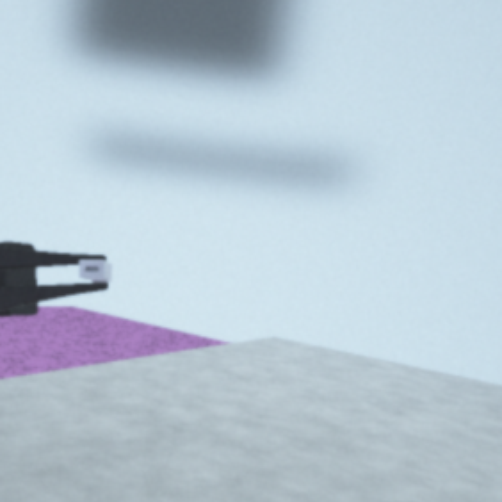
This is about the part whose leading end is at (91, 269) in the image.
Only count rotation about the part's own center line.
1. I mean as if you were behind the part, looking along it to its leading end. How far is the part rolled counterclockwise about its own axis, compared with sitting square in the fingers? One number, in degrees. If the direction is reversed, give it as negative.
4.1
